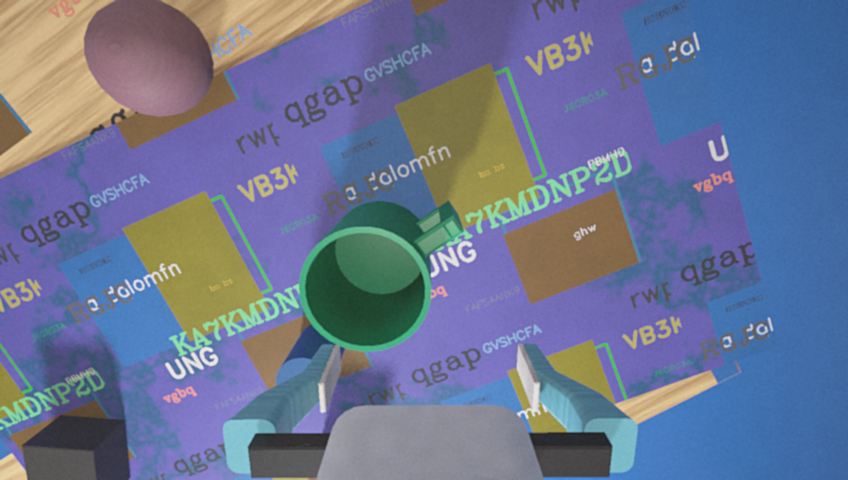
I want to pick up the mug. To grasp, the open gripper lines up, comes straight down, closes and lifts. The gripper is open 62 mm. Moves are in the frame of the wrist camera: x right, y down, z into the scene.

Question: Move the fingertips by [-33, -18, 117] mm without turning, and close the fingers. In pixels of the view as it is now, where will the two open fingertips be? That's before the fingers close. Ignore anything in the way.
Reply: [321, 277] and [422, 277]

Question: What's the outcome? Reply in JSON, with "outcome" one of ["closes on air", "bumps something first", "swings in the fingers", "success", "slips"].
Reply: {"outcome": "bumps something first"}

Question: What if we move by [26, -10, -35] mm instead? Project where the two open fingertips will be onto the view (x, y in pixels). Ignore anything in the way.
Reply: [411, 352] and [638, 351]

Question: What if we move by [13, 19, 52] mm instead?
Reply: [389, 367] and [521, 367]

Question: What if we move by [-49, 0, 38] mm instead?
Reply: [245, 334] and [387, 333]

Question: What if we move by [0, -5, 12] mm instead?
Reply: [346, 334] and [510, 333]

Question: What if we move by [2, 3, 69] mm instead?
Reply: [371, 328] and [493, 327]

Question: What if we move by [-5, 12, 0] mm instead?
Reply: [325, 390] and [501, 389]

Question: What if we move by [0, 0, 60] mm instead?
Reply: [363, 324] and [491, 324]

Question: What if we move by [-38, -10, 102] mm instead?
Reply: [307, 294] and [414, 293]
